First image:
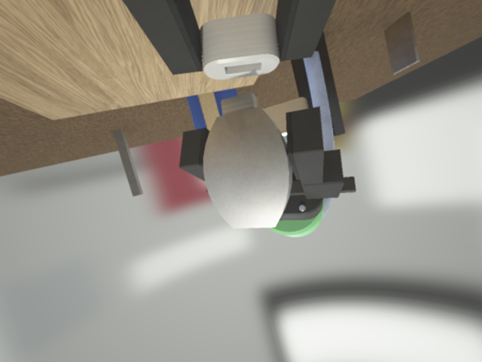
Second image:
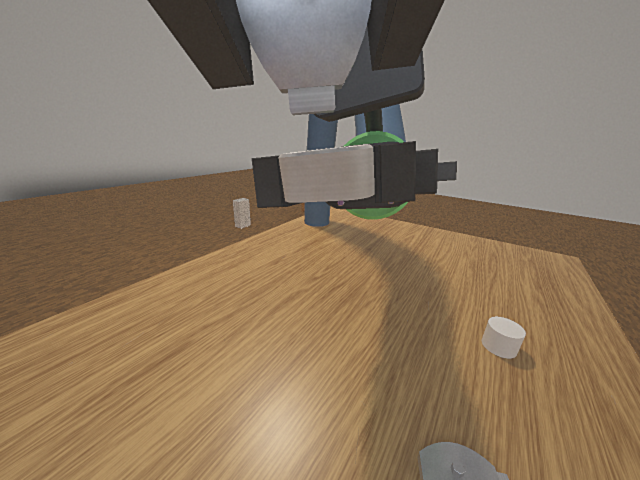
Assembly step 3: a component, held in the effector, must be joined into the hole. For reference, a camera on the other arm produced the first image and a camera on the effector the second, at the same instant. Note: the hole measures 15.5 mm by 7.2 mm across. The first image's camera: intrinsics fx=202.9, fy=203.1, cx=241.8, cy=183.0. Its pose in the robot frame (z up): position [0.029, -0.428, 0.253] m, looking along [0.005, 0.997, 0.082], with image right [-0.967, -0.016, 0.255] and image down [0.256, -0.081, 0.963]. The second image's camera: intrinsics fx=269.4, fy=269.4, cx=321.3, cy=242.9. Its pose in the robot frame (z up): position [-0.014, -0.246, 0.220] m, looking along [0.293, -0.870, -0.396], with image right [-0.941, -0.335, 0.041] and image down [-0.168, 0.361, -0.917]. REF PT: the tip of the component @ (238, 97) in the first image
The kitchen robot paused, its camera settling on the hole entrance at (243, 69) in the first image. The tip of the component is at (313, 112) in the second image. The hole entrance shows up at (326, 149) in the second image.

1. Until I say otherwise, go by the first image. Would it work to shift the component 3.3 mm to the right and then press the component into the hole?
Not yet. Roll the component 17 deg clockwise, as seen from its rear end. Then make that move, and slide it straight in.
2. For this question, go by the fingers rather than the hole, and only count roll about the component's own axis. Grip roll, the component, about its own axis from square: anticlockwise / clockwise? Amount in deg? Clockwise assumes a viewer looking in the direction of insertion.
0 deg
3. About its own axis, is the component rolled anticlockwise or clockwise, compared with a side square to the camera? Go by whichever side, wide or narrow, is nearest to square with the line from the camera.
Anticlockwise
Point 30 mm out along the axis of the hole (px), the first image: (250, 139)
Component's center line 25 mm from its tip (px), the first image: (246, 155)
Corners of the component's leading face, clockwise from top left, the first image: (221, 99), (251, 91), (255, 96), (226, 103)
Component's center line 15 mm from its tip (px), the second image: (309, 58)
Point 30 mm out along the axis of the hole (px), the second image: (316, 43)
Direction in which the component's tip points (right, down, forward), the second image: [0.07, 0.94, 0.34]
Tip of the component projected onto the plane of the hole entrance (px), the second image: (316, 150)
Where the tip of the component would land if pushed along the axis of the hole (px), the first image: (235, 70)
